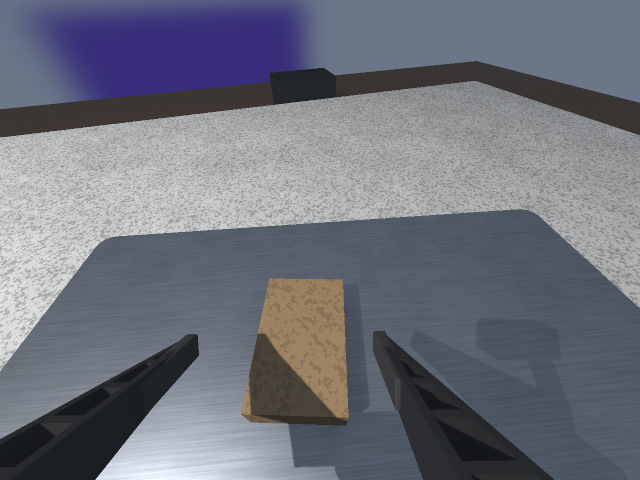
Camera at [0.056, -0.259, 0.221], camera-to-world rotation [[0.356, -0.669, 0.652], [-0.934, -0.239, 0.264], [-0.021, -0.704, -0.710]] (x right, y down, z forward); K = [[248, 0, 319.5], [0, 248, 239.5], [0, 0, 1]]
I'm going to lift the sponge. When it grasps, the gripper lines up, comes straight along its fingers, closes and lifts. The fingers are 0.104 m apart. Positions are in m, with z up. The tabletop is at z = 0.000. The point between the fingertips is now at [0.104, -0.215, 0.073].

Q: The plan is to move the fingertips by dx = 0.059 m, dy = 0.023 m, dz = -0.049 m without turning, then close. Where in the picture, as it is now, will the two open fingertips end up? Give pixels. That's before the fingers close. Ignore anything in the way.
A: [242, 296] and [355, 294]

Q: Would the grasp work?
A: Yes

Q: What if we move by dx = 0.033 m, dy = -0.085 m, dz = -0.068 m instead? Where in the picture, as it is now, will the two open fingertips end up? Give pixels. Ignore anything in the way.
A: [345, 377] and [477, 375]

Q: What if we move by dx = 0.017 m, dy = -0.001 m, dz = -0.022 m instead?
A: [227, 334] and [375, 332]

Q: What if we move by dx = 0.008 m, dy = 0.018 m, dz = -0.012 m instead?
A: [192, 331] and [347, 328]

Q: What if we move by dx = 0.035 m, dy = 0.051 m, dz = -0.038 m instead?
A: [194, 302] and [316, 300]
